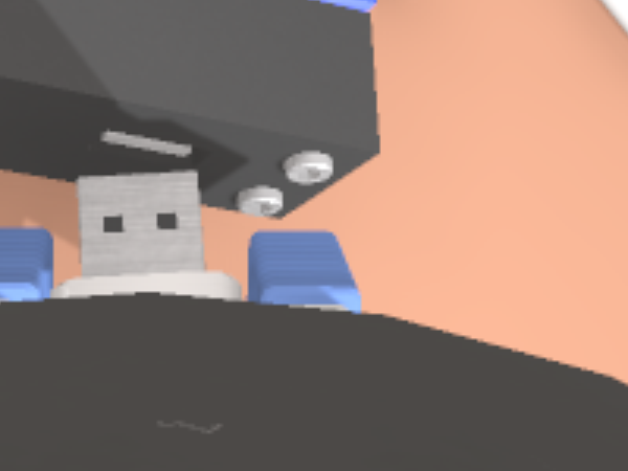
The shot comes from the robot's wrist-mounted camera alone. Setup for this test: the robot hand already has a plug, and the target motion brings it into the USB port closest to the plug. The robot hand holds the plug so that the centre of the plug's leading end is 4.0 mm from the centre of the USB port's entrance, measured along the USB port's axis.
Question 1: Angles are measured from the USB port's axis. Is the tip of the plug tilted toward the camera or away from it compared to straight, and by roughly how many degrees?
Away from the camera, 7°

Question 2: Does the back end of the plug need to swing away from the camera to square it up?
Yes

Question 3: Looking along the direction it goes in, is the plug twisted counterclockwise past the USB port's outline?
Yes.

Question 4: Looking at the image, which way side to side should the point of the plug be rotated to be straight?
Right

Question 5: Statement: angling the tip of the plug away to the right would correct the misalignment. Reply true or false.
true

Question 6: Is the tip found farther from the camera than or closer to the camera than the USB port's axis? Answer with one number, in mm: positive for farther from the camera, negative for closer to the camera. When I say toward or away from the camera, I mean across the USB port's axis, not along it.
-1

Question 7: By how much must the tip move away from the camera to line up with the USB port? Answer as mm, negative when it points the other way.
1
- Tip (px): [136, 183]
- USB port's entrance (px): [150, 149]
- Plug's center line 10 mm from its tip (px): [142, 272]
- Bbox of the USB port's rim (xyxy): [86, 130, 214, 168]
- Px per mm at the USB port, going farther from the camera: 4.1
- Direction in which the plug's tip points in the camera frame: [-0.04, -0.89, 0.45]
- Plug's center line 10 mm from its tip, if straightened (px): [138, 277]
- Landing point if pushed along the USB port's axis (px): [136, 147]
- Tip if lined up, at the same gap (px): [151, 185]
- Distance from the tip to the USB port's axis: 2 mm
